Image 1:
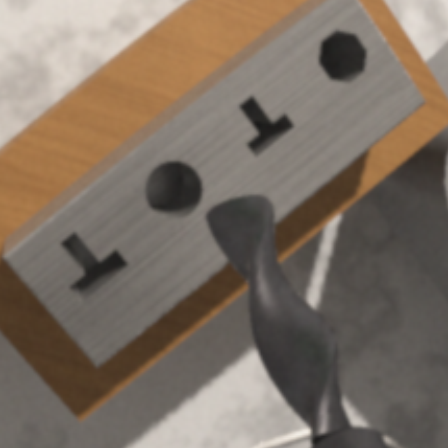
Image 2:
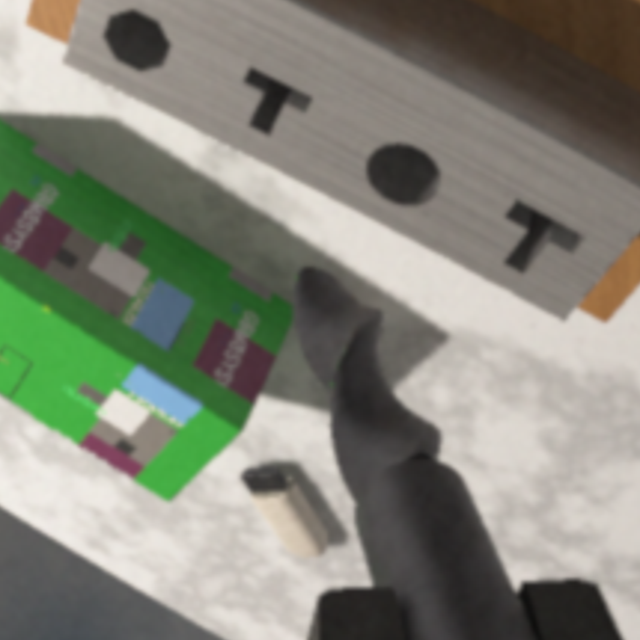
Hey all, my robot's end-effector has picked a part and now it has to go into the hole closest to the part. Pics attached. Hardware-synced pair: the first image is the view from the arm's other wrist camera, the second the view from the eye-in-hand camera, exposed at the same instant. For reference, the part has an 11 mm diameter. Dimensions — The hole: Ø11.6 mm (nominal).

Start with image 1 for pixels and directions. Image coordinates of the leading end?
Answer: [237, 208]

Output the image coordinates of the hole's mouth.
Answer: [174, 190]

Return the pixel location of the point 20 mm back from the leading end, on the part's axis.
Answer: [276, 295]

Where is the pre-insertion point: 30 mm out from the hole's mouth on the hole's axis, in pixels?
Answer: [205, 209]

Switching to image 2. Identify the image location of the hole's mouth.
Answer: [403, 175]

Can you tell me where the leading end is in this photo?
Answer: [328, 296]

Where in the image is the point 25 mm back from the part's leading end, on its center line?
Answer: [366, 389]

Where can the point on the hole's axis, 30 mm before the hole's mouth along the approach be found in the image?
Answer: [353, 309]

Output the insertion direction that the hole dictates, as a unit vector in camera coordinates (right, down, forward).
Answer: [0.42, -0.64, 0.65]

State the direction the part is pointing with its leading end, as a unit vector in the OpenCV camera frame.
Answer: [0.04, -0.38, 0.93]

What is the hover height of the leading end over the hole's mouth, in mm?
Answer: 32.6

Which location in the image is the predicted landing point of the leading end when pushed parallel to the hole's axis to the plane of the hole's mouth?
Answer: [386, 151]

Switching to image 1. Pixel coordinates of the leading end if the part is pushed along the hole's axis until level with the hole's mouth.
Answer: [197, 187]

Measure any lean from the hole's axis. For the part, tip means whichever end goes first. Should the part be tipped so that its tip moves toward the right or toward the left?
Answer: Its tip should move toward the right.

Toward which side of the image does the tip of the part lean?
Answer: Left

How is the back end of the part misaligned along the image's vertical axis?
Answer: Tilted down
